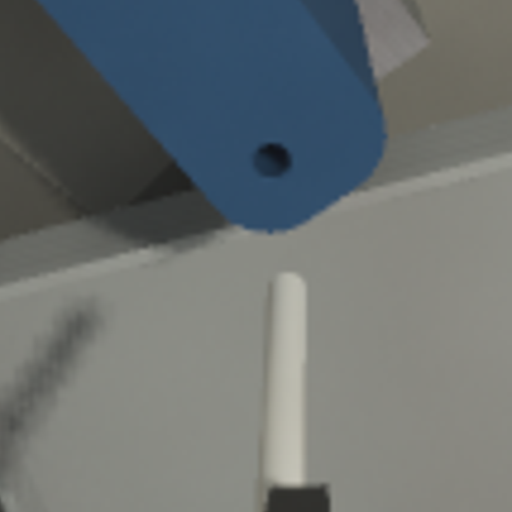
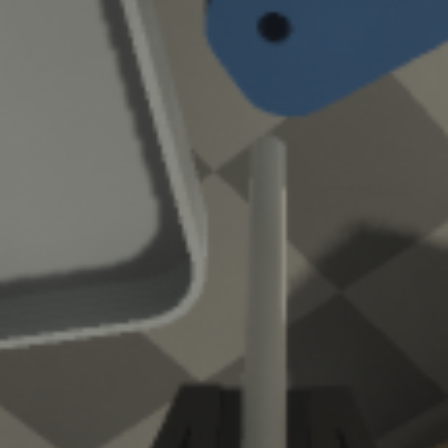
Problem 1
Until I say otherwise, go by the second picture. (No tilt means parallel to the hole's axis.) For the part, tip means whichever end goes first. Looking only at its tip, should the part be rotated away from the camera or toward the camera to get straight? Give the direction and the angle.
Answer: Toward the camera, 3.7°
